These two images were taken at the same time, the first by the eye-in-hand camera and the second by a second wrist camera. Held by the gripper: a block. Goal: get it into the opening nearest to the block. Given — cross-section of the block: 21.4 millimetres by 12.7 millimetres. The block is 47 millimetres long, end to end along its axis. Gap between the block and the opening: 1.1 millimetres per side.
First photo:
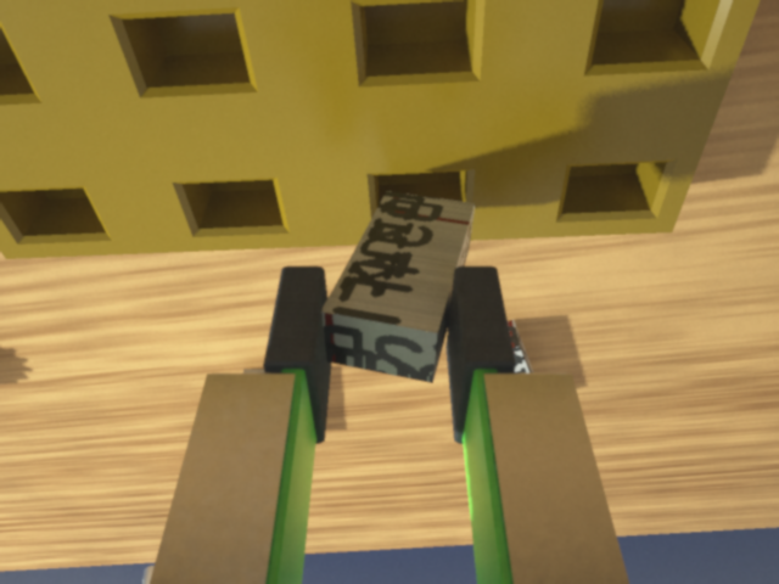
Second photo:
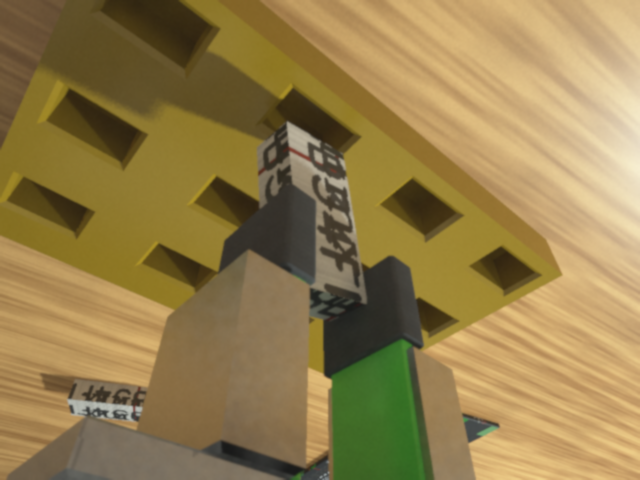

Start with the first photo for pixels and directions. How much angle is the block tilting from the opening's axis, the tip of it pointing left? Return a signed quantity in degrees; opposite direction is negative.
-14
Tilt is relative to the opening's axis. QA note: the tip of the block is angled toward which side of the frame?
Right
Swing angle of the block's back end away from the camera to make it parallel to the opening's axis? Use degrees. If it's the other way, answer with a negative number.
8
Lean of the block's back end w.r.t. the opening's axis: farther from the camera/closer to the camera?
closer
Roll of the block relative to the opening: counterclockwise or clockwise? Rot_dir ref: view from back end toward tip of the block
clockwise
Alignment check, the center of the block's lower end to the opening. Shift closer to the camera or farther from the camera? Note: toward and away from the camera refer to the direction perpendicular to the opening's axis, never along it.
farther
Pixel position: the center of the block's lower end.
(428, 220)
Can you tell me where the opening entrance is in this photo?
(421, 200)
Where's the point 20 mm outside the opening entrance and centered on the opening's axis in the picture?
(424, 251)
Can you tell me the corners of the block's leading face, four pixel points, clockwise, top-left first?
(386, 191), (475, 203), (469, 248), (386, 235)
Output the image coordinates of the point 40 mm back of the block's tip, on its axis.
(387, 324)
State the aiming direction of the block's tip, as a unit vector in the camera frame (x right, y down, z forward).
[0.25, -0.60, 0.76]
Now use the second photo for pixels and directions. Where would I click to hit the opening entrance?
(308, 131)
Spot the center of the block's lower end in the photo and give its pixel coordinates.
(301, 150)
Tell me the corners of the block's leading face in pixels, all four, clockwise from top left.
(256, 147), (286, 121), (343, 154), (313, 175)
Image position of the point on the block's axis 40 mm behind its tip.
(314, 278)
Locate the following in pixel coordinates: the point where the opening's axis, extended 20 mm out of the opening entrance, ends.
(307, 172)
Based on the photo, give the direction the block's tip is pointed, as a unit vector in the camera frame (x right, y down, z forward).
[-0.10, -0.86, 0.49]
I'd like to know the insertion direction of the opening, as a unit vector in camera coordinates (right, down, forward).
[0.00, -0.71, 0.71]
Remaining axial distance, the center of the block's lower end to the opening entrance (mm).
10 mm
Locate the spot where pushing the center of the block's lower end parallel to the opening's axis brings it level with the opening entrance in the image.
(301, 131)
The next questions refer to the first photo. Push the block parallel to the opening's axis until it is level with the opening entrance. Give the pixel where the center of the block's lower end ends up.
(426, 196)
